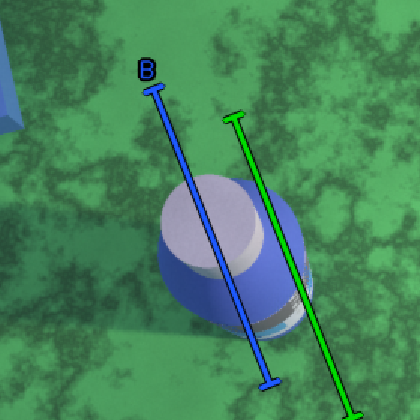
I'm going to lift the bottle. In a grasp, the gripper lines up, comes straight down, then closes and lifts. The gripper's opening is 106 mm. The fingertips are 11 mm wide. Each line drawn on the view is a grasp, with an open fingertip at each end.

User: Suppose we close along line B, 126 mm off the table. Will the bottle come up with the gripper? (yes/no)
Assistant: yes
